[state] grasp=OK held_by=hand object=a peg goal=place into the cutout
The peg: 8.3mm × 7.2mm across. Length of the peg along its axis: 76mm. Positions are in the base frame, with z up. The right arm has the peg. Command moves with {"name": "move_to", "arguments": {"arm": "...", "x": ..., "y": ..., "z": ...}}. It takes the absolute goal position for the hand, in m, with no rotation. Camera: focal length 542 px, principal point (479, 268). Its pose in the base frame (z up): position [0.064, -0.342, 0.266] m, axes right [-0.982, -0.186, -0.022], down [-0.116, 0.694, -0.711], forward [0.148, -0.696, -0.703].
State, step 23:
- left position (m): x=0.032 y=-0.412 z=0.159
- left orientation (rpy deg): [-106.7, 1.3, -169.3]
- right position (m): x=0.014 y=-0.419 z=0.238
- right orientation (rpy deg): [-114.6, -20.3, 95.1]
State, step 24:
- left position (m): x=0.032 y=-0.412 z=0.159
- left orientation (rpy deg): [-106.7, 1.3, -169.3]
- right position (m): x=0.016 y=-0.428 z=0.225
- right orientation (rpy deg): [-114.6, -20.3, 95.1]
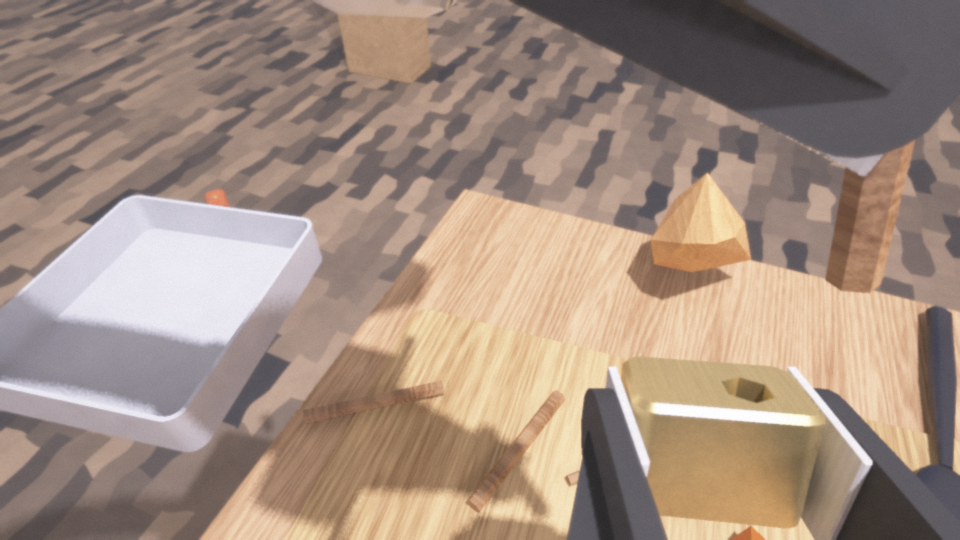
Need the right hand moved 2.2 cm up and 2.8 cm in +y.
{"name": "move_to", "arguments": {"arm": "right", "x": 0.016, "y": -0.400, "z": 0.247}}
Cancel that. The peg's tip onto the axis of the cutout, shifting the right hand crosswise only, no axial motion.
{"name": "move_to", "arguments": {"arm": "right", "x": 0.030, "y": -0.427, "z": 0.225}}
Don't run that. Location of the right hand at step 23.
x=0.014 y=-0.419 z=0.238
